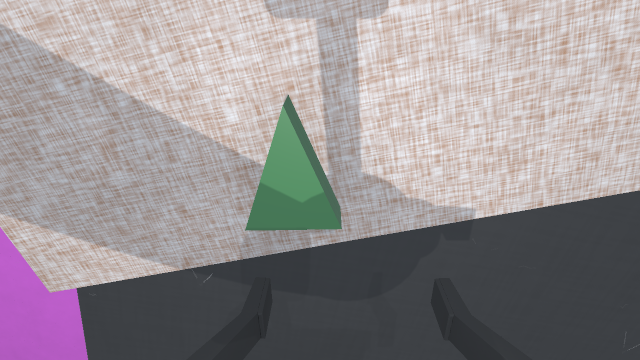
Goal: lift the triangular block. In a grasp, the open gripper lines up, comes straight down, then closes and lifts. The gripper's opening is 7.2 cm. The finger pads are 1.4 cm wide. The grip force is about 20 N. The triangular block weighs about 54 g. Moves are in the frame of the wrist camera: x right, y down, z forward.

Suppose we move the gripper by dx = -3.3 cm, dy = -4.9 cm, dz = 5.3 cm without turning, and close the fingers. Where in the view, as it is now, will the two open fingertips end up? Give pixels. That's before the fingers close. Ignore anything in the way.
(230, 180) and (349, 180)

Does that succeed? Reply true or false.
true

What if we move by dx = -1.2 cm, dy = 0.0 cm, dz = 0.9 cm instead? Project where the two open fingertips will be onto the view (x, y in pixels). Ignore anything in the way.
(249, 283) and (400, 284)

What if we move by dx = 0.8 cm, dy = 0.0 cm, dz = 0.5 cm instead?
(291, 285) and (446, 286)

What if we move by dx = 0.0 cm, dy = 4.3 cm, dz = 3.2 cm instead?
(279, 349) and (413, 350)

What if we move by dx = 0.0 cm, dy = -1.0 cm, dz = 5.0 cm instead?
(283, 245) and (404, 245)

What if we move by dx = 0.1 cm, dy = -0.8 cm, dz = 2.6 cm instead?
(280, 258) and (417, 258)

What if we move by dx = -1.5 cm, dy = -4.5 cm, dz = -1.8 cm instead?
(227, 190) and (409, 190)

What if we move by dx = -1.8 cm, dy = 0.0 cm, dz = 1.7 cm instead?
(240, 278) and (385, 279)
